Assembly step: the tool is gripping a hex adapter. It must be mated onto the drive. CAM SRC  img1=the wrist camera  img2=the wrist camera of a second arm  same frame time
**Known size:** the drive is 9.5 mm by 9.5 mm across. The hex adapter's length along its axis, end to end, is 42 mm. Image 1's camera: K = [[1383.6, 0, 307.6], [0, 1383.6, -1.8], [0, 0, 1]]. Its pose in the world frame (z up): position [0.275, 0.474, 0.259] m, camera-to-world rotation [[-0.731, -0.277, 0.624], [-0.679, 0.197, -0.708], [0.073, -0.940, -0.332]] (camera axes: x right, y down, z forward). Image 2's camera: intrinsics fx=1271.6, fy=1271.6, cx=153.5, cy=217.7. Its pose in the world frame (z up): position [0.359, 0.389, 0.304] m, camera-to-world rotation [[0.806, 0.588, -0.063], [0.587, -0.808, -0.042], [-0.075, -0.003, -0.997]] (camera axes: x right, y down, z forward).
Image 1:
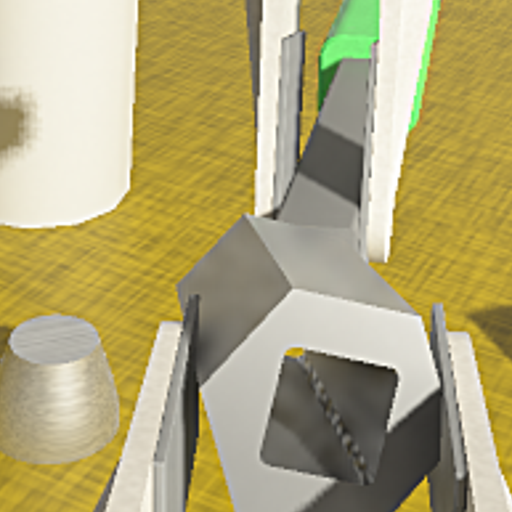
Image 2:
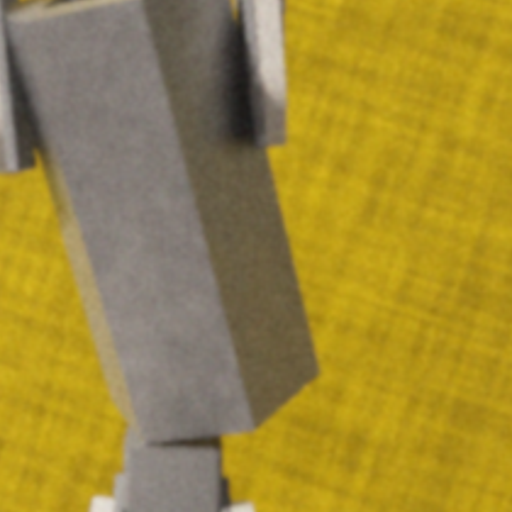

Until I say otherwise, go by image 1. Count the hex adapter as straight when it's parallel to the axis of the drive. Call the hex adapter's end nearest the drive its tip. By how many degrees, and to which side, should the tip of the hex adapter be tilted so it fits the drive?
10.7° to the right
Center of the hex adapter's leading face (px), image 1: [270, 306]
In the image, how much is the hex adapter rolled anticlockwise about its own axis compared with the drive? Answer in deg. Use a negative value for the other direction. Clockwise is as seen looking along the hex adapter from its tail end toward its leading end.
-12.5
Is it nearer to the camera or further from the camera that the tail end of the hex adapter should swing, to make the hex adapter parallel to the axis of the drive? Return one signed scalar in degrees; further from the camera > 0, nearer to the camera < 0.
18.9
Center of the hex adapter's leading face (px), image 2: [214, 389]
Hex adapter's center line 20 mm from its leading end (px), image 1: [294, 349]
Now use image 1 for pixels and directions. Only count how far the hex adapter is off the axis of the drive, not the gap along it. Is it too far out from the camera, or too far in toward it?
Too far out from the camera, 4.6 mm.
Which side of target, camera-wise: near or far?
Far.
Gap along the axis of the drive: 4.0 mm
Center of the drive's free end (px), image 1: [312, 264]
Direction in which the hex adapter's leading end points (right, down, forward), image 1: [-0.14, 0.01, 0.99]
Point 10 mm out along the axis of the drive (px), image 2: [176, 337]
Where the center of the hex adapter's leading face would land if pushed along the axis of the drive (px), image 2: [213, 428]
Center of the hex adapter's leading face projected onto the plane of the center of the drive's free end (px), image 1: [276, 290]
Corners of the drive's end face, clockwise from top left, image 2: [128, 424], [220, 426], [223, 450], [124, 448]
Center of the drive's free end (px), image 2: [173, 436]
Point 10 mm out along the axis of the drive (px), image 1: [299, 304]
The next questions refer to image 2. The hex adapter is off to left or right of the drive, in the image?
Right
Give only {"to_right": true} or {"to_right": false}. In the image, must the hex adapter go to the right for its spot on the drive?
{"to_right": false}
